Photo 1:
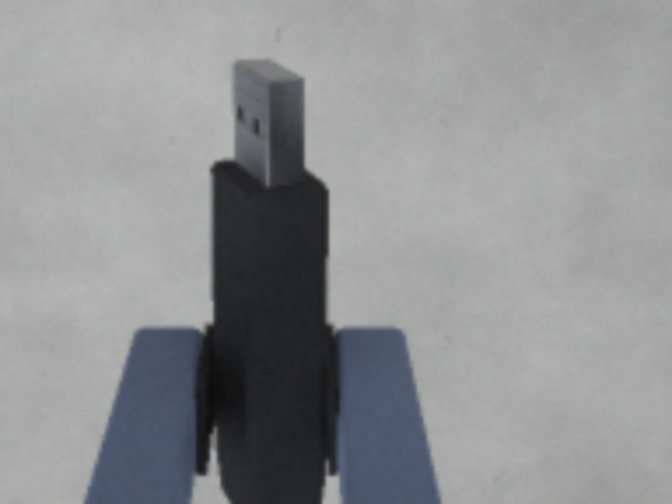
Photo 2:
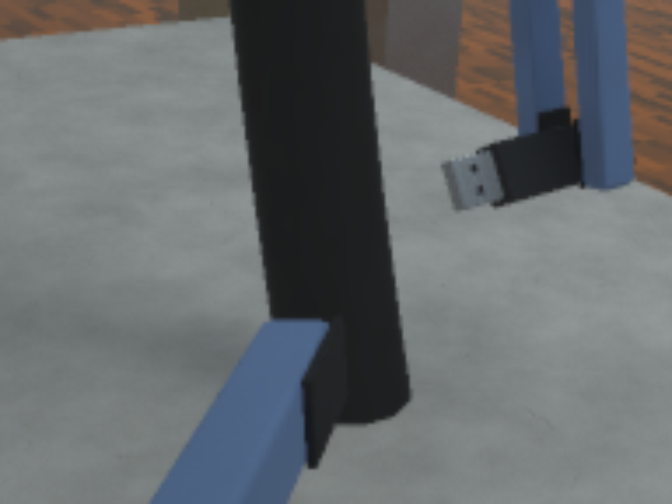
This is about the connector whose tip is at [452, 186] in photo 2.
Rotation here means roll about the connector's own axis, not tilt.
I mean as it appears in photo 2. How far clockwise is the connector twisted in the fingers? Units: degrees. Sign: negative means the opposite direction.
-20

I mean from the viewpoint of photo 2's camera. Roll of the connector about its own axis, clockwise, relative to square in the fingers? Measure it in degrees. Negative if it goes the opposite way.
-20

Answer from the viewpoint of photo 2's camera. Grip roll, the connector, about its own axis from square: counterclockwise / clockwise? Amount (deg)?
counterclockwise, 20°
